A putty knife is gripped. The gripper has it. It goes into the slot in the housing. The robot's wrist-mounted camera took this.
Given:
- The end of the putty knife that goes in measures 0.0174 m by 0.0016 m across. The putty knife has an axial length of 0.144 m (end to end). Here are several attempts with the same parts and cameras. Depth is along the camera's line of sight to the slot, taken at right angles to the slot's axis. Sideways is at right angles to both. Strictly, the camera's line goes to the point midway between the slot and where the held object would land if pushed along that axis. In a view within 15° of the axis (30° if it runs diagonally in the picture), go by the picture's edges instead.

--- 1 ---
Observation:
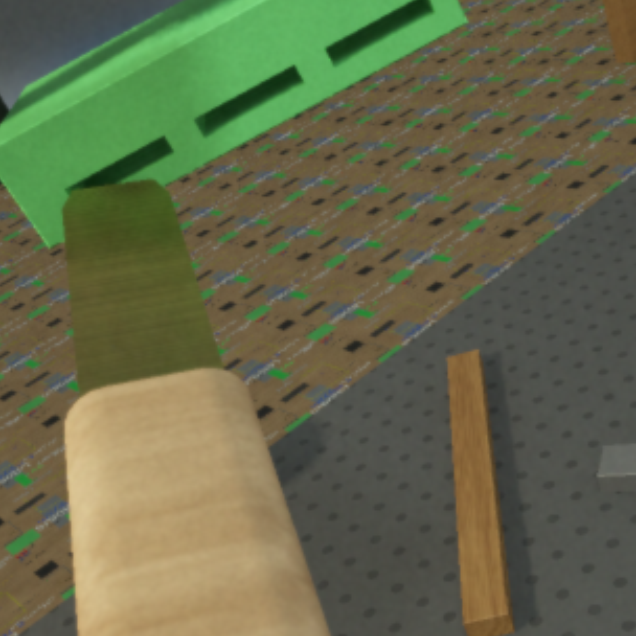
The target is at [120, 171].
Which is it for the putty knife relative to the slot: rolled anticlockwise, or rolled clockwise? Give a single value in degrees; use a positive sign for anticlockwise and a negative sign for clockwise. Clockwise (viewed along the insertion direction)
-23
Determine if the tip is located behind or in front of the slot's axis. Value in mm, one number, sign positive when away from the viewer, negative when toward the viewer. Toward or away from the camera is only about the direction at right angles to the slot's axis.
2.1
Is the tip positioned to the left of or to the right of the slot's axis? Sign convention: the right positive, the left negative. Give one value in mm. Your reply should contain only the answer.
-0.5
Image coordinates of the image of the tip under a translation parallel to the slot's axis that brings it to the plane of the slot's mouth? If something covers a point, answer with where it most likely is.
[114, 182]

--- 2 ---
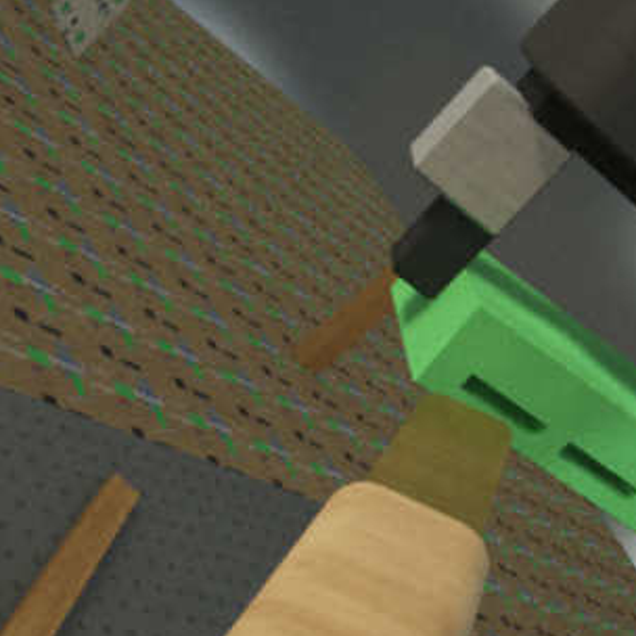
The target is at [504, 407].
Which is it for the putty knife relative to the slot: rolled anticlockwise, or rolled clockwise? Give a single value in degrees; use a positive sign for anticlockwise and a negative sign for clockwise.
17
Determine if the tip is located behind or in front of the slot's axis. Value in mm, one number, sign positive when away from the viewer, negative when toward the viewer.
-7.1
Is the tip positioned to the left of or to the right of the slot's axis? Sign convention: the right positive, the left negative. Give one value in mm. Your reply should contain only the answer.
-5.9
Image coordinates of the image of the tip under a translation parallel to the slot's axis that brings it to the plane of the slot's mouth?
[464, 387]

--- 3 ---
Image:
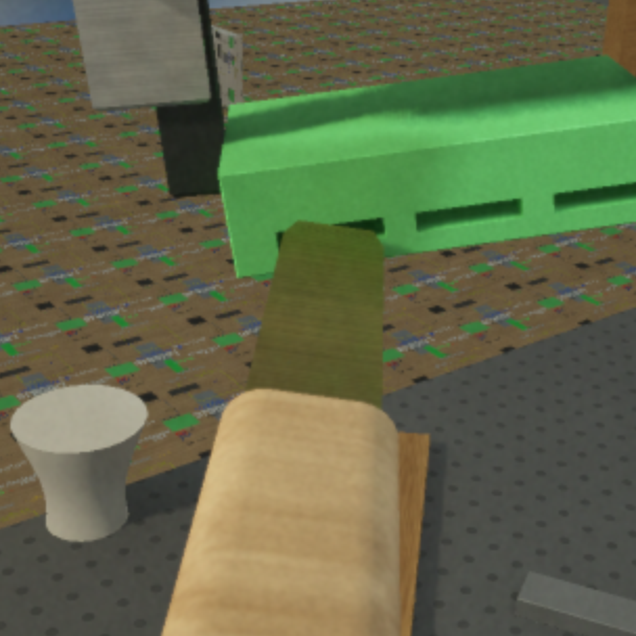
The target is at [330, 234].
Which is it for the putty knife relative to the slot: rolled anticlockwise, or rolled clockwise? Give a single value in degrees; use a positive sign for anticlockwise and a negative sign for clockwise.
-16
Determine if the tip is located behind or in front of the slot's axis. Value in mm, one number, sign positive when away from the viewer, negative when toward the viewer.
-1.7
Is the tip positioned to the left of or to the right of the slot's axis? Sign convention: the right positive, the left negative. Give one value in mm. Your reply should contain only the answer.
1.0
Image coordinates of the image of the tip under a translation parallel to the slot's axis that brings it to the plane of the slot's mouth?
[335, 225]

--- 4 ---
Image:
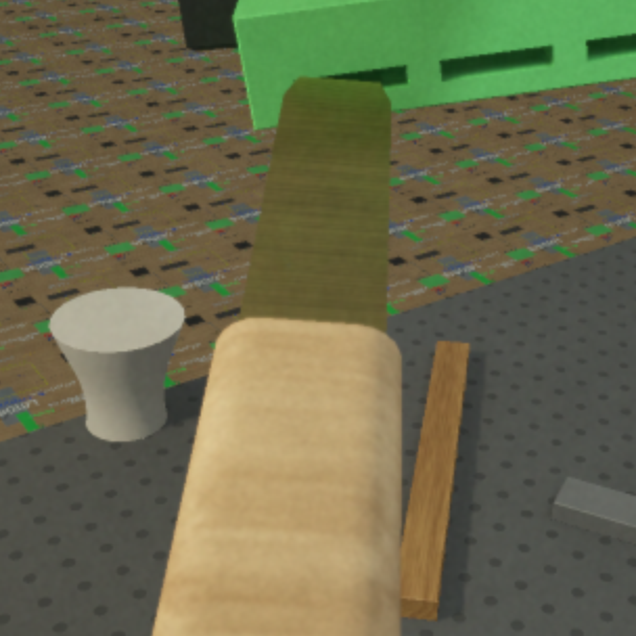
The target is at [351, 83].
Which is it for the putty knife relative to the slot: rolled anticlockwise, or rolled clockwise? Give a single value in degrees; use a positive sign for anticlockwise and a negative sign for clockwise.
-12
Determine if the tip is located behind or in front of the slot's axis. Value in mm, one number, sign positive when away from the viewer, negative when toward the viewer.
-2.1
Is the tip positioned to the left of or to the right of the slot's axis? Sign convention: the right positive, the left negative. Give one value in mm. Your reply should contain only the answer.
-2.0
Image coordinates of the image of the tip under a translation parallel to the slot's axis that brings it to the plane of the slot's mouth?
[339, 71]

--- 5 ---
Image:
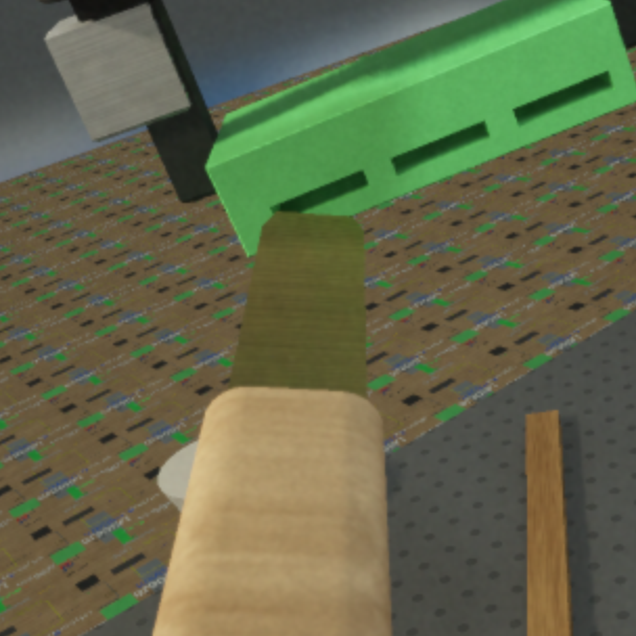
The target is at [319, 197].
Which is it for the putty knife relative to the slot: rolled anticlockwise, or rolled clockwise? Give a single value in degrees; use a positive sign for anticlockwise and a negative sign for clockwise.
-26
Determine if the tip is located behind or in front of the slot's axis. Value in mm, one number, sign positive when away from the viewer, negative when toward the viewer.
-2.3
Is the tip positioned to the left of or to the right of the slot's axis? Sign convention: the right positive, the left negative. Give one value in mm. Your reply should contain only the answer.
-0.9
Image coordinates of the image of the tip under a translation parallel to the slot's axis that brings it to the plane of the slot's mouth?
[315, 185]

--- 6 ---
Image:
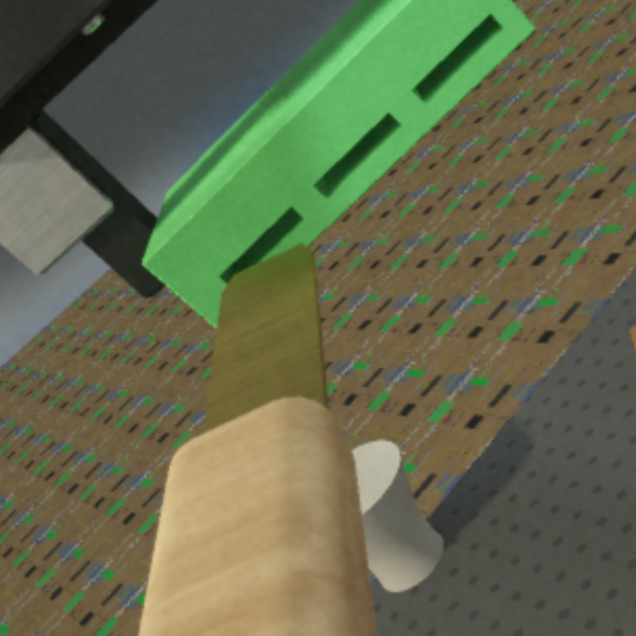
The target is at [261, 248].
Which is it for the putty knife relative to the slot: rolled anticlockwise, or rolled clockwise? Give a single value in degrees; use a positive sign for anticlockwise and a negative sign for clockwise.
-19
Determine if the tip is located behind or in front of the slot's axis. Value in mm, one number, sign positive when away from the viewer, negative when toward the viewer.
-1.4
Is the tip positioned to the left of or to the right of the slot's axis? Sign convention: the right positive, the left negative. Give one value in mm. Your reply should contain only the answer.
1.4
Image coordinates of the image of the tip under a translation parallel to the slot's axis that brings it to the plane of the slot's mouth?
[269, 242]

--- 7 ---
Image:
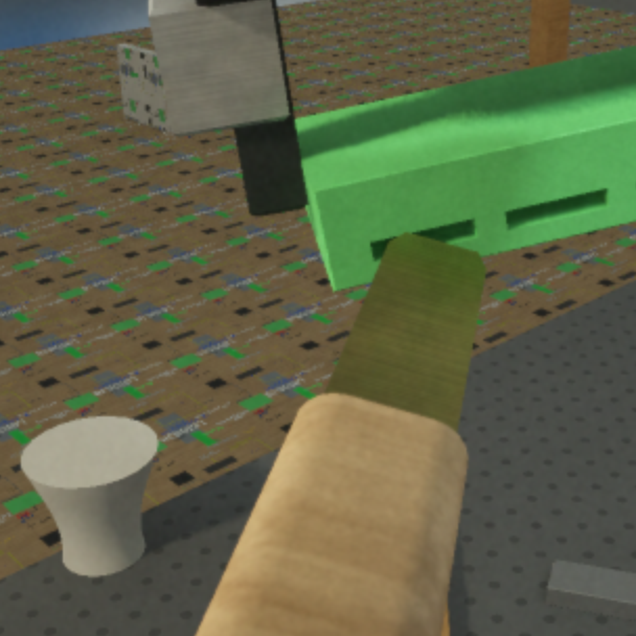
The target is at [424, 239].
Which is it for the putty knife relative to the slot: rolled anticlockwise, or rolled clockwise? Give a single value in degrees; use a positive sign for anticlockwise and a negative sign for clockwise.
-23
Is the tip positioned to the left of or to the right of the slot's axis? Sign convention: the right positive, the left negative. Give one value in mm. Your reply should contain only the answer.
2.2
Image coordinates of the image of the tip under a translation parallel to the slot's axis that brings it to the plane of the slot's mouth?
[436, 236]

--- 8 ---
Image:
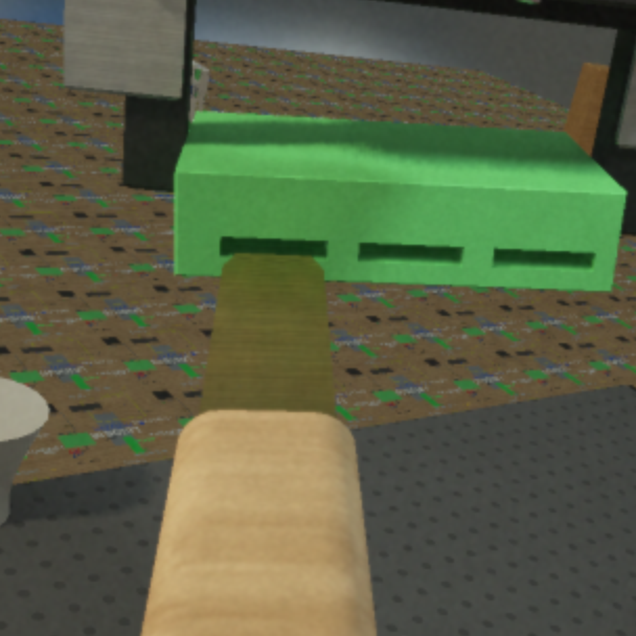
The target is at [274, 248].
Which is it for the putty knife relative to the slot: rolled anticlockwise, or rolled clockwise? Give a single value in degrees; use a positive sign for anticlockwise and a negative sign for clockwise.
0
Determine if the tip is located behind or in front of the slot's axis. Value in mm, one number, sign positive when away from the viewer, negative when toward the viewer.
0.0
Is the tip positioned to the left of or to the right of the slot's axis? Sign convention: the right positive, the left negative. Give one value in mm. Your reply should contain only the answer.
0.0
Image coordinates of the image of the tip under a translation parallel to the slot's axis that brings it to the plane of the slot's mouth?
[274, 248]
